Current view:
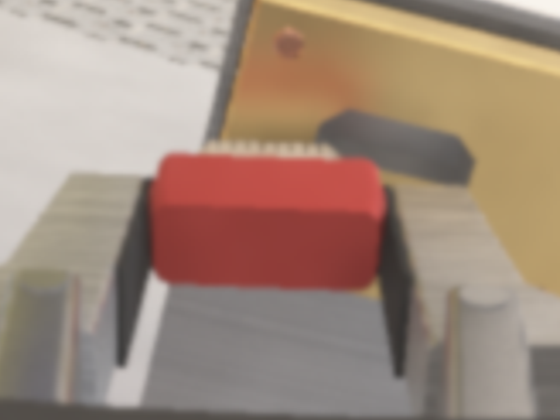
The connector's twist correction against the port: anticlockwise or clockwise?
The twist correction is clockwise.
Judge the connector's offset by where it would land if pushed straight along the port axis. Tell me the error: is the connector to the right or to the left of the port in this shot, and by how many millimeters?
To the left, 17.7 millimeters
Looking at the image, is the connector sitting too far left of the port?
Yes
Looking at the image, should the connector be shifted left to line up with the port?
No
